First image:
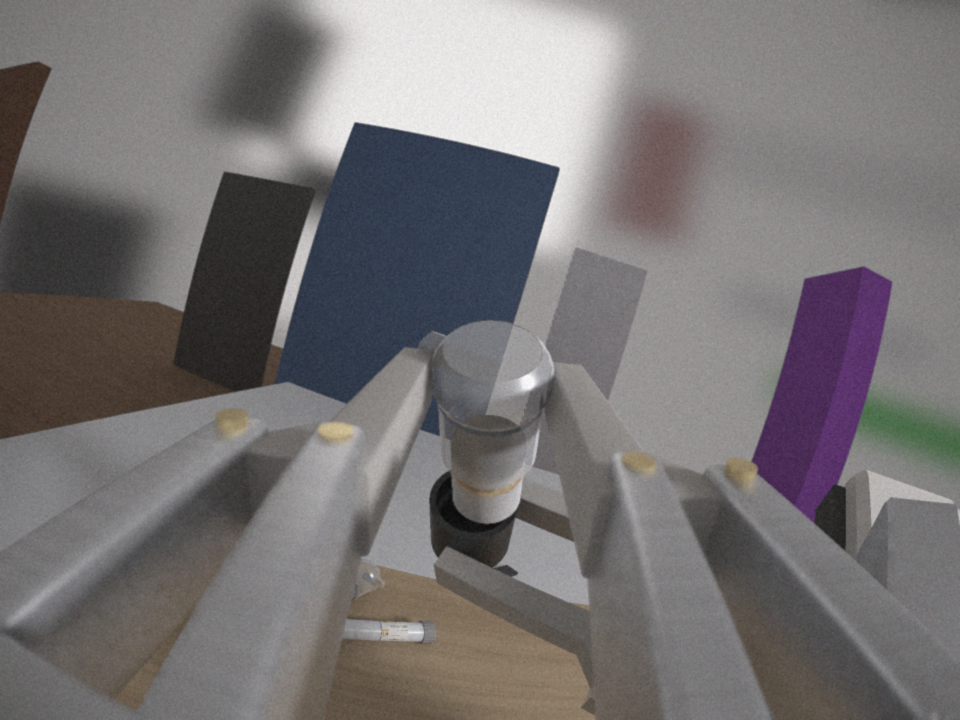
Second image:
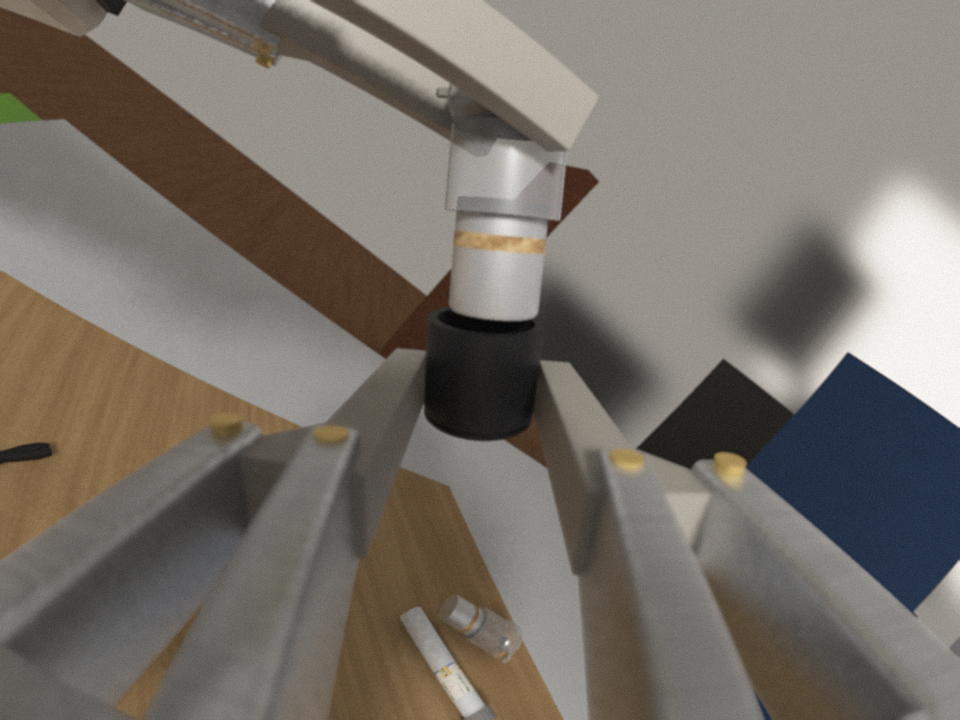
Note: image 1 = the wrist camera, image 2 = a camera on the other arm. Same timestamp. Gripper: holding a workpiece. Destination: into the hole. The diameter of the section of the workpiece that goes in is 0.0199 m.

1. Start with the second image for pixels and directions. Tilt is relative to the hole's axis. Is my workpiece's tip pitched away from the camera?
No.
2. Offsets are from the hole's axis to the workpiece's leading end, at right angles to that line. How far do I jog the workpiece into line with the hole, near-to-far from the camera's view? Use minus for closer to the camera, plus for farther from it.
+3.3 mm
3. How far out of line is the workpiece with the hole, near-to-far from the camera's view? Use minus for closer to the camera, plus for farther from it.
-3.3 mm
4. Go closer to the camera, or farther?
Farther.
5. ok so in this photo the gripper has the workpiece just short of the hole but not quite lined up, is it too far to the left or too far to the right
too far to the right
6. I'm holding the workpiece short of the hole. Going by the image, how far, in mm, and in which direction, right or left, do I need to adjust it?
1.4 mm, left
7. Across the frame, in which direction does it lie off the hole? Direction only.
right
